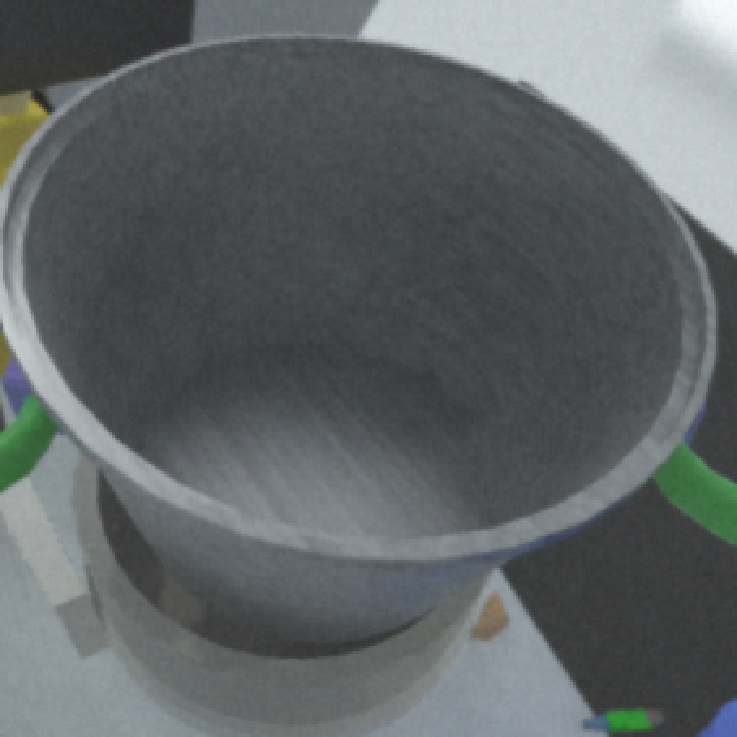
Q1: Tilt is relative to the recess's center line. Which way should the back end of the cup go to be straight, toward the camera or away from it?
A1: Away from the camera, by 2°.
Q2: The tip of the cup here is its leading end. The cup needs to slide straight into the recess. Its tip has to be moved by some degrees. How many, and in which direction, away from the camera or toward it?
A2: 2 degrees, toward the camera.
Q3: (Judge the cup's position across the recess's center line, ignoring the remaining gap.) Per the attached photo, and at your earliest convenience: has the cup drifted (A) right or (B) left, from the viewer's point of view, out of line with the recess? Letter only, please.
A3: A
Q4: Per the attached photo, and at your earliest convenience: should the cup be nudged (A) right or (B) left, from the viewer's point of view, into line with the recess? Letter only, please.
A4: B
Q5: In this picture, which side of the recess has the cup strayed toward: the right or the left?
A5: It has strayed toward the right.
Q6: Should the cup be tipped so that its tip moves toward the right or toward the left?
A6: Its tip should move toward the right.
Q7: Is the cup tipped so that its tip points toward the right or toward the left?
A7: Its tip points toward the left.
